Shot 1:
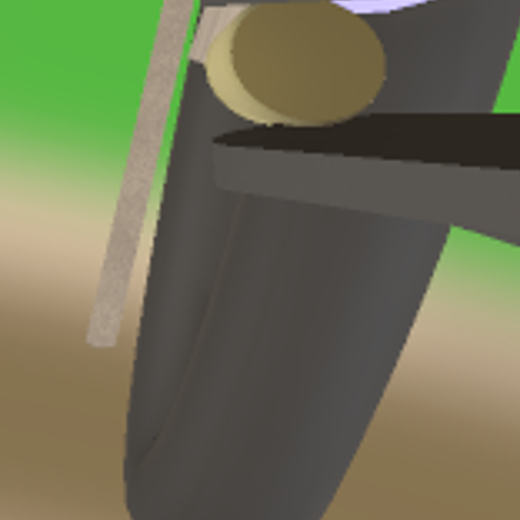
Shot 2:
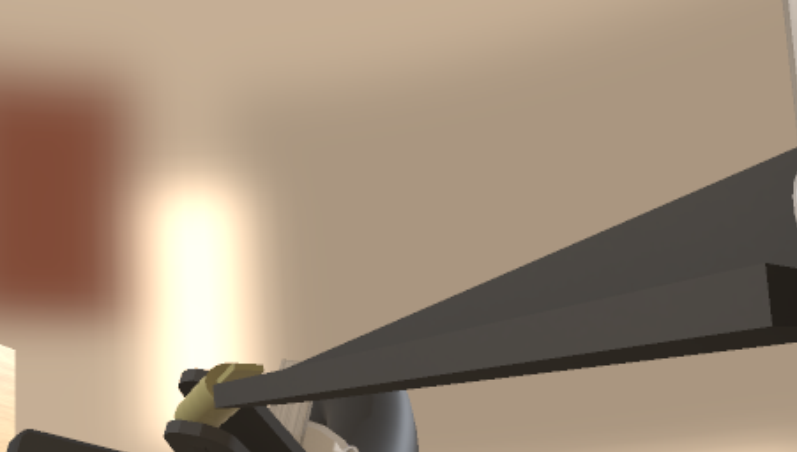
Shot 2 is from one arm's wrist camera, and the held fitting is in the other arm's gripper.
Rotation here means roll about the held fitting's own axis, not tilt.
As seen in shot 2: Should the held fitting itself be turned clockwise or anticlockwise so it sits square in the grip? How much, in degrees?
Clockwise, 18°
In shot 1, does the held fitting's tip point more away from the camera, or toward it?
Away
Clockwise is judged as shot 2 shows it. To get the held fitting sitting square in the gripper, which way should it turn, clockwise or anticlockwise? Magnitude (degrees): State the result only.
Clockwise, 18°
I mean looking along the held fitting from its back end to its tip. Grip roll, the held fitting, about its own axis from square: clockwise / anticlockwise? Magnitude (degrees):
Clockwise, 18°
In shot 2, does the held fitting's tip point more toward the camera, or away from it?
Toward
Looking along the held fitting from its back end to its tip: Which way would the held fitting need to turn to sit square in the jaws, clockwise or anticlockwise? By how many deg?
Anticlockwise, 18°
